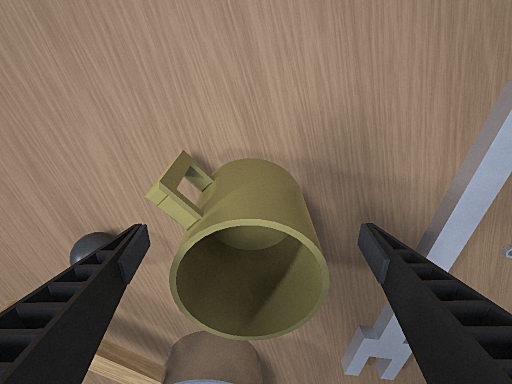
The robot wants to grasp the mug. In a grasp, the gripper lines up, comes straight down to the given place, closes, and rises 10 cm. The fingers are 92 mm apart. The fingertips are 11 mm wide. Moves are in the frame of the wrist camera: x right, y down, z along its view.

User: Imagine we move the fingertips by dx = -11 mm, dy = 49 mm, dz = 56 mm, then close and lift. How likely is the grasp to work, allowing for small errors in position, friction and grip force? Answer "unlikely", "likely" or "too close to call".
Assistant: unlikely

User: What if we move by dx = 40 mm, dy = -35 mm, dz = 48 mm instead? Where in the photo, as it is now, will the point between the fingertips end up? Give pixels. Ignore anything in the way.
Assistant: (320, 164)

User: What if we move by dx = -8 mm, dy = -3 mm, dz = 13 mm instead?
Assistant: (237, 224)
